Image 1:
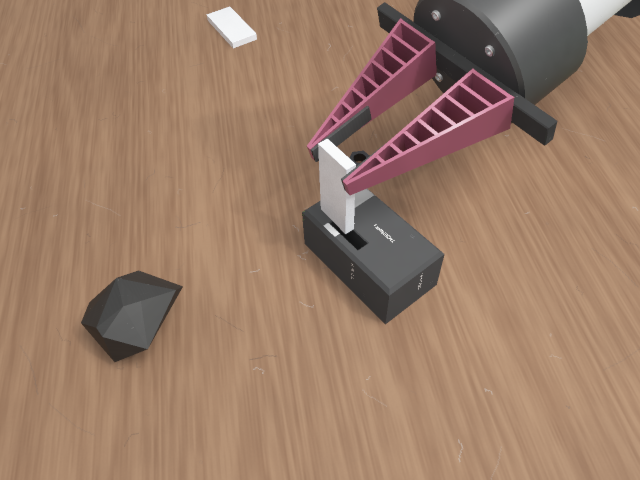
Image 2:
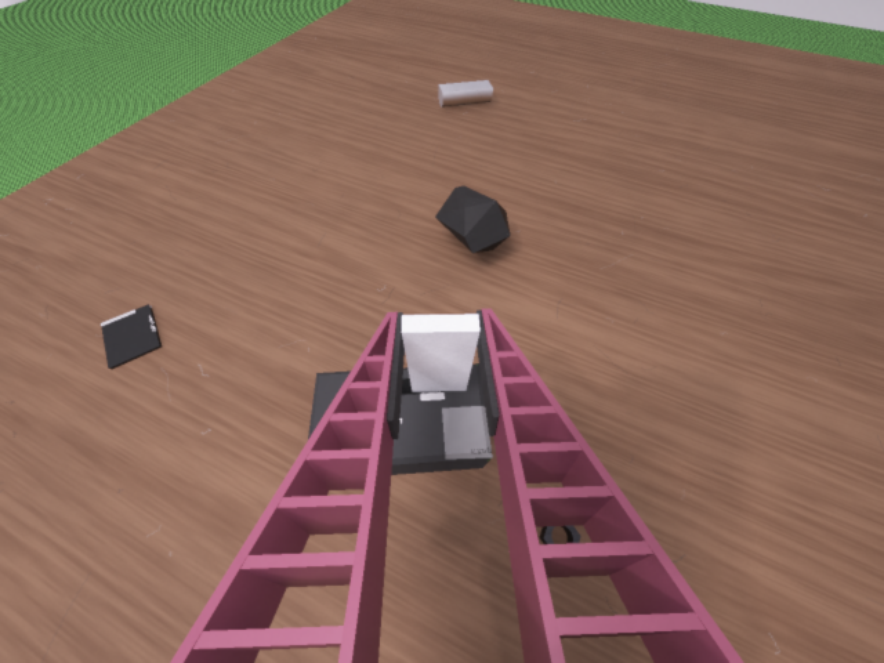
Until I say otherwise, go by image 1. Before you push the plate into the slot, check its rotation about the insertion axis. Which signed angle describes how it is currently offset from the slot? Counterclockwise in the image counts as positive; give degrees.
-2.6°
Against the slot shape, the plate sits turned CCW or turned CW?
CW
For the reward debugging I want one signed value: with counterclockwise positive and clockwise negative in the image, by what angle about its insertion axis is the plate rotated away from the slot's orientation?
-2.6°
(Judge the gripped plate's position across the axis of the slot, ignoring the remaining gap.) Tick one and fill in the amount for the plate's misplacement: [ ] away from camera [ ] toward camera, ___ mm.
Away from camera, 8 mm
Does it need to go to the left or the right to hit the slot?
right
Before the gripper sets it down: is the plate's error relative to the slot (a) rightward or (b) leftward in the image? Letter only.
b
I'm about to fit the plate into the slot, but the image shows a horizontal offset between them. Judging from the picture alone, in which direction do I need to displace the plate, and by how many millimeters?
Right, 6 mm.
